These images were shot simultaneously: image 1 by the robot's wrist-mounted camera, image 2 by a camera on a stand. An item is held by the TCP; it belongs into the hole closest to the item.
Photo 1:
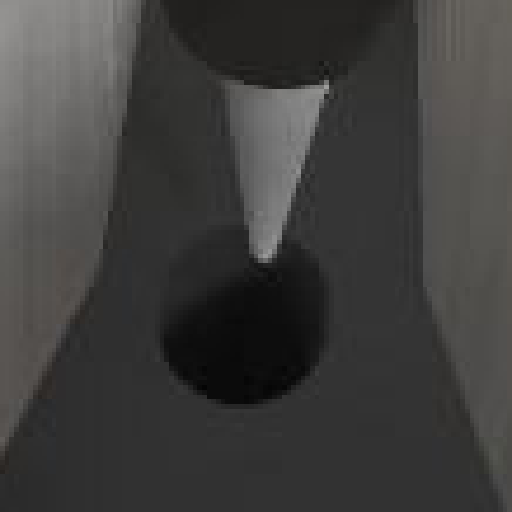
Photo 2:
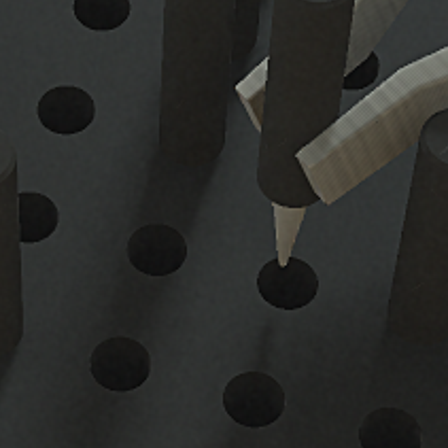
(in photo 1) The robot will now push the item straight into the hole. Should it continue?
Yes. It's lined up and straight, so guide it straight in.
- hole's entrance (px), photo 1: (243, 311)
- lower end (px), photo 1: (263, 248)
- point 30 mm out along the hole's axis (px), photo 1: (254, 113)
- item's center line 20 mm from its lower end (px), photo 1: (273, 111)
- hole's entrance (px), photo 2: (287, 283)
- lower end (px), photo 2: (282, 262)
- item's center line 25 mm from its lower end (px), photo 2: (289, 205)
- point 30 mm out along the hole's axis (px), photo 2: (296, 215)
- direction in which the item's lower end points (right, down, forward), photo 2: [0.07, 0.54, 0.84]
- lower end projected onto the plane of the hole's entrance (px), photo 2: (280, 281)
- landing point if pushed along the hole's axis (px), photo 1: (260, 299)
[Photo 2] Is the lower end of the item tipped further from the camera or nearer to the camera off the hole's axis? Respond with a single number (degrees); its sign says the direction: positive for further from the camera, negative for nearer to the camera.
0
